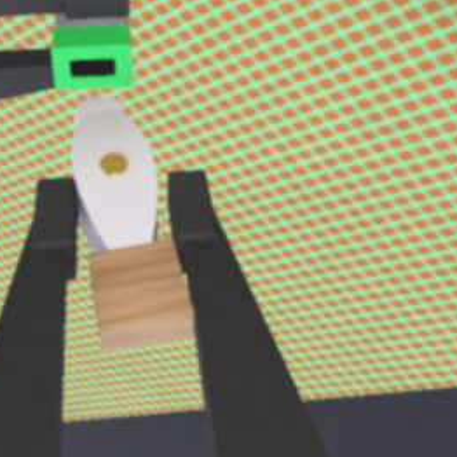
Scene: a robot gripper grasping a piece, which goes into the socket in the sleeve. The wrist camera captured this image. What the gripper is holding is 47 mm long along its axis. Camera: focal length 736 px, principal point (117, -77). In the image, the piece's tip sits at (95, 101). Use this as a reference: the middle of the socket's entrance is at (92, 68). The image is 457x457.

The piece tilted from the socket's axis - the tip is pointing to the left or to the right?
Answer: Left

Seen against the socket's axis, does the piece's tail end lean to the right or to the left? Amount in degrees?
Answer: Right, 9.2 degrees

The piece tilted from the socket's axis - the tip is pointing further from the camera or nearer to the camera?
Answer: Further

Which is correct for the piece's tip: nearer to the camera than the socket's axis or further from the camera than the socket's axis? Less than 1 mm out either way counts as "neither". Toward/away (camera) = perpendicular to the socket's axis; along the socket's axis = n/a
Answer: Nearer

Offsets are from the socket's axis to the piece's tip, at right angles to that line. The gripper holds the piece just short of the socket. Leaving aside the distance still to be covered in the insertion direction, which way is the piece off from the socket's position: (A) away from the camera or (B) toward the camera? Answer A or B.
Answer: B

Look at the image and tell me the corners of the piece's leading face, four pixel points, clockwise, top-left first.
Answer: (84, 99), (106, 96), (106, 103), (85, 107)

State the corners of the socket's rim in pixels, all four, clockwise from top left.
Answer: (68, 60), (115, 57), (116, 75), (70, 77)

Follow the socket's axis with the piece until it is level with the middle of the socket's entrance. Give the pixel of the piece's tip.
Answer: (96, 53)
